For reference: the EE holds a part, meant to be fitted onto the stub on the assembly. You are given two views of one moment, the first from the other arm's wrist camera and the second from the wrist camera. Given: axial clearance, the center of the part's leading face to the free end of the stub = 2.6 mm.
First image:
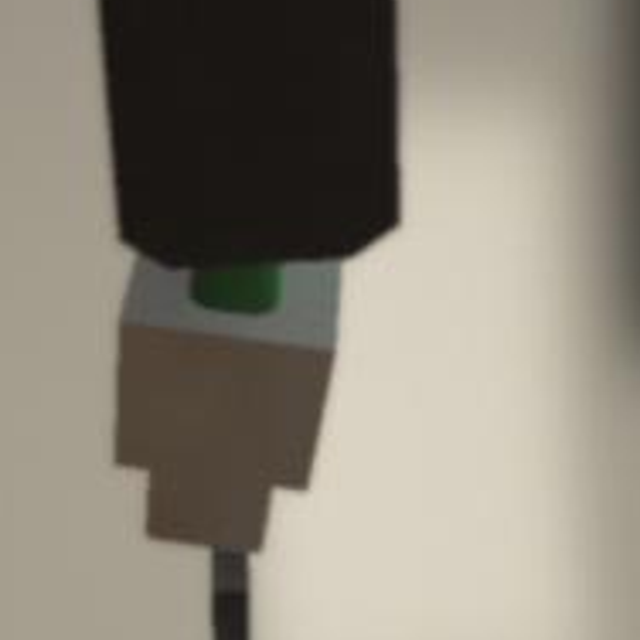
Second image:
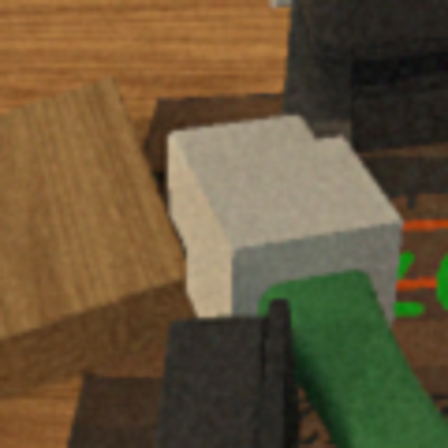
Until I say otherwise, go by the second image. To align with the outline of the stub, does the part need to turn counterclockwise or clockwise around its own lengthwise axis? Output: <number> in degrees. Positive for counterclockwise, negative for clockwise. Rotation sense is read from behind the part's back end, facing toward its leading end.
6.7

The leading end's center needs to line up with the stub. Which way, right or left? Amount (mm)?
7 mm right

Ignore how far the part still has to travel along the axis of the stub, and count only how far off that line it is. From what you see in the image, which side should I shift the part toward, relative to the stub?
The right

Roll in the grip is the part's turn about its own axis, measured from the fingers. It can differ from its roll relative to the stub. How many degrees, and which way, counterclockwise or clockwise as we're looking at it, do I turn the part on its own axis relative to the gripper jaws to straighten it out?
5.7 degrees counterclockwise

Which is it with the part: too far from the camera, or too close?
Too far from the camera, 2 mm.

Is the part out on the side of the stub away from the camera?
Yes

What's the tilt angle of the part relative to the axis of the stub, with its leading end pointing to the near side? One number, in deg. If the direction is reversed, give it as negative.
-7.9

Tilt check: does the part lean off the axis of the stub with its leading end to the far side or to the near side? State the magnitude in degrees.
7.9 degrees to the far side

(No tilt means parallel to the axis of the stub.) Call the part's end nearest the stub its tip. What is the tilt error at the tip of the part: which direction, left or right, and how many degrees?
Left, 20.4°

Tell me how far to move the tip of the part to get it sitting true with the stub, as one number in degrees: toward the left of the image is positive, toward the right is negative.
-20.4°
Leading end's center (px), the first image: (212, 487)
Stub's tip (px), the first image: (230, 567)
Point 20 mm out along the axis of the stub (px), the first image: (228, 293)
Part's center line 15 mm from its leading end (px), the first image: (230, 336)
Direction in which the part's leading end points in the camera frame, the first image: [-0.09, 0.62, 0.78]
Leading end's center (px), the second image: (234, 164)
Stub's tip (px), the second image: (316, 133)
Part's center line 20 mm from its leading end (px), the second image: (311, 300)
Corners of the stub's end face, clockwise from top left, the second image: (281, 122), (350, 120), (351, 145), (283, 146)
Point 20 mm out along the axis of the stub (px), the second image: (310, 294)
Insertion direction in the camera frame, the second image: [-0.01, -0.66, 0.75]
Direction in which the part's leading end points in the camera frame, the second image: [-0.37, -0.54, 0.76]
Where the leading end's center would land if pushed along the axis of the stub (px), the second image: (236, 145)
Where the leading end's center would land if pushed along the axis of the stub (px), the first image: (213, 518)
